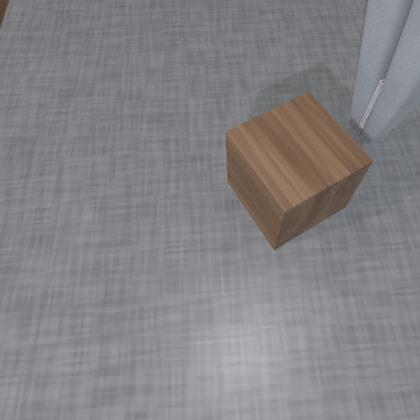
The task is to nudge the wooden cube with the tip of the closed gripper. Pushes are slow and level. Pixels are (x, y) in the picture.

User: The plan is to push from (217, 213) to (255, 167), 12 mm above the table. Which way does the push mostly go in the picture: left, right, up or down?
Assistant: up

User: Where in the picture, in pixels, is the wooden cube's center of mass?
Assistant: (291, 172)

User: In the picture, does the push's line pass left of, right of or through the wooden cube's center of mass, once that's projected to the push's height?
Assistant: Left of it

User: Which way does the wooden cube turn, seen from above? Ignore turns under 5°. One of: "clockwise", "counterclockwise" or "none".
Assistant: clockwise
